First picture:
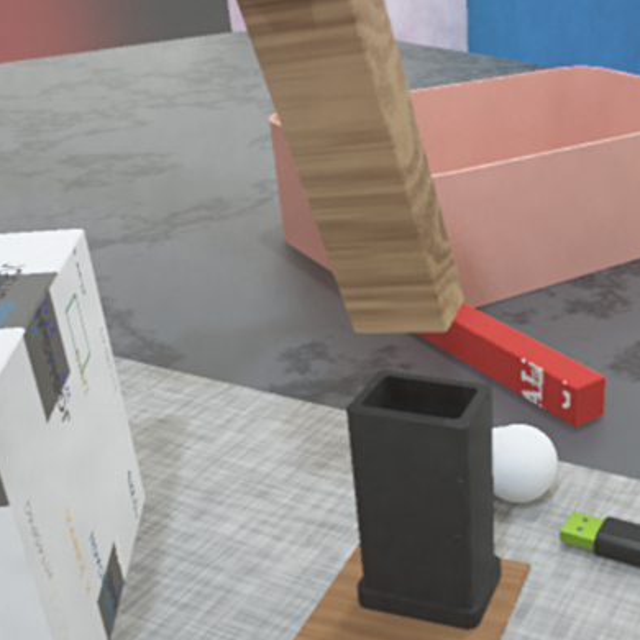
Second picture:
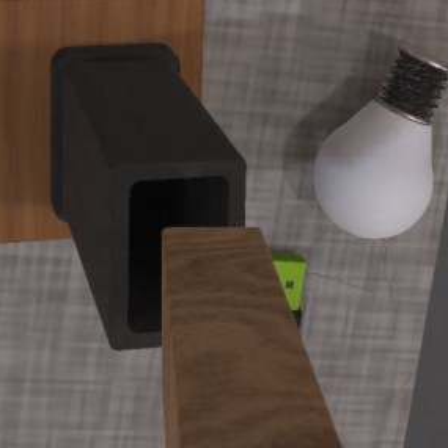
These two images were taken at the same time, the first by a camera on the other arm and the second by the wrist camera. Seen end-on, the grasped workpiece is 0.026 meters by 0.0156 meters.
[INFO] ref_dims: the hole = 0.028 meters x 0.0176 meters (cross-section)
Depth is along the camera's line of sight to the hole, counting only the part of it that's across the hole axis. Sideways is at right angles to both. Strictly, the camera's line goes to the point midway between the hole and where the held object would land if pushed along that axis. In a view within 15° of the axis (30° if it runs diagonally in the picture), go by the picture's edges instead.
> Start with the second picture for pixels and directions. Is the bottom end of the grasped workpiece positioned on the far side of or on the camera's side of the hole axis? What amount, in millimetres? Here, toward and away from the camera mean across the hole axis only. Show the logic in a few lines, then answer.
The second picture: tip at [212, 309], hole at [178, 254]
The first picture: tip at [410, 316], hole at [420, 396]
Let g be the gap along the axis, d the offset away from the second picture's camera, and s the offset to the right in the second picture
s ≈ 0.8 mm
In the second picture it looks 9.7 mm out along the axis: 0.46 g + 0.89 d = 9.7
In the first picture it looks 20.8 mm out along the axis: 0.87 g + 0.04 d + 0.49 s = 20.8
Solving: g = 23.5 mm, d = -1.3 mm
So: Camera's side, 1.3 mm
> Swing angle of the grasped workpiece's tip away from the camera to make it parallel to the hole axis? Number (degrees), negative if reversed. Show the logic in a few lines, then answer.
Tip at [212, 309]
30 mm back along its center line: [225, 383]
If it were straight, that would be at [267, 413]
The difference has a component of 43.3 px towards the camera
At about 6.66 px/mm, that's 43.3 / 6.66 = 6.5 mm
Its tail end leans asin(6.5 / 30) = 13° that way, so its tip points away from the camera
So: -13
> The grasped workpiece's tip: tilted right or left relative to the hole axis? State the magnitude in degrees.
Right, 6 degrees
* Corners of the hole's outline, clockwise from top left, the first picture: [385, 375], [479, 388], [458, 420], [359, 405]
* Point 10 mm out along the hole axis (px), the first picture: [418, 363]
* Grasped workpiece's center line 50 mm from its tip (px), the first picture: [353, 134]
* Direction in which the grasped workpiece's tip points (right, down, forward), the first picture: [0.21, 0.78, 0.59]
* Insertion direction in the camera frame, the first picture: [0.01, 0.87, 0.49]
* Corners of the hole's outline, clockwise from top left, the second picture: [129, 181], [229, 174], [225, 325], [127, 334]
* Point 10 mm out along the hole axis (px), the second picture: [191, 280]
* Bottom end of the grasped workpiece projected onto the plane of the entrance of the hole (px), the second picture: [178, 246]
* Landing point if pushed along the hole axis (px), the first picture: [415, 395]
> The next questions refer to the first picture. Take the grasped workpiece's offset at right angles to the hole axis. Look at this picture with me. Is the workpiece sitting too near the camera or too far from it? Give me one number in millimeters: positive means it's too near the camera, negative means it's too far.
-0.7 mm
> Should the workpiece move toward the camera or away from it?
toward
